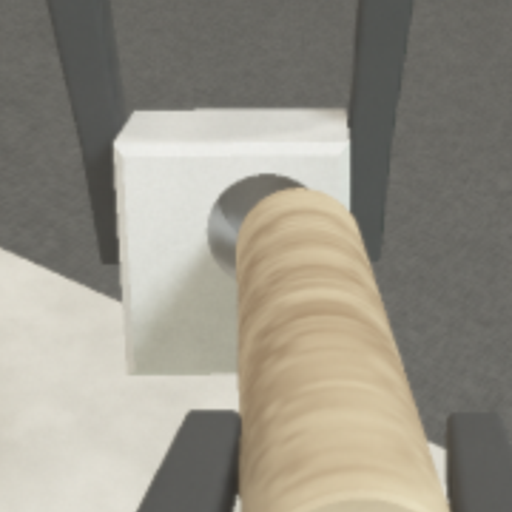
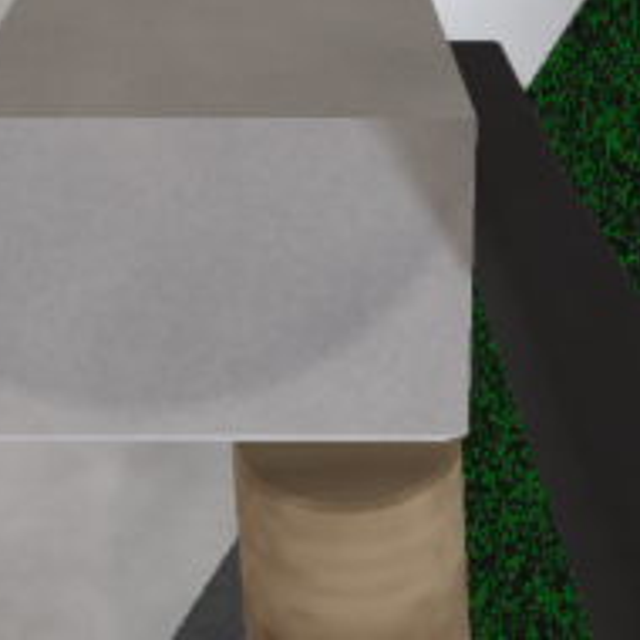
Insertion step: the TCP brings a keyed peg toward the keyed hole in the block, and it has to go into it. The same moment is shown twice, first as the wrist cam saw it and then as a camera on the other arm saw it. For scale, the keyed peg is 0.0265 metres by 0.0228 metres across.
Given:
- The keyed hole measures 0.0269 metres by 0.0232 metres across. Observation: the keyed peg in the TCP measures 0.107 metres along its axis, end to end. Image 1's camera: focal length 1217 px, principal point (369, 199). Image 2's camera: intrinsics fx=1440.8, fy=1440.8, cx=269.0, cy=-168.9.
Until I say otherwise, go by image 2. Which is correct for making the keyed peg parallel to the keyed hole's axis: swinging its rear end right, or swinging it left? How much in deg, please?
3.7 degrees left
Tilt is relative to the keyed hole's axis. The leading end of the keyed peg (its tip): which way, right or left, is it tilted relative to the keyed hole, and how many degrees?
Left, 3.7°
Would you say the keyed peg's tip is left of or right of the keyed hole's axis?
Right
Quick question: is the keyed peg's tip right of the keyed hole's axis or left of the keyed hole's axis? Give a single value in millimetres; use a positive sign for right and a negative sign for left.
+6
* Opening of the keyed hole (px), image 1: (267, 232)
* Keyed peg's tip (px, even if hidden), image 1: (298, 246)
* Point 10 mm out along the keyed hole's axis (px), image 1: (265, 249)
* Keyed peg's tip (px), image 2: (345, 433)
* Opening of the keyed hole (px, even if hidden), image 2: (285, 349)
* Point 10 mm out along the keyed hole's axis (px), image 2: (285, 441)
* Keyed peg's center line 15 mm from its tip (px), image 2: (353, 566)
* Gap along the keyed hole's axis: 9 mm
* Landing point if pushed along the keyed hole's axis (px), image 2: (346, 350)
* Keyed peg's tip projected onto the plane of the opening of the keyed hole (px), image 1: (299, 231)
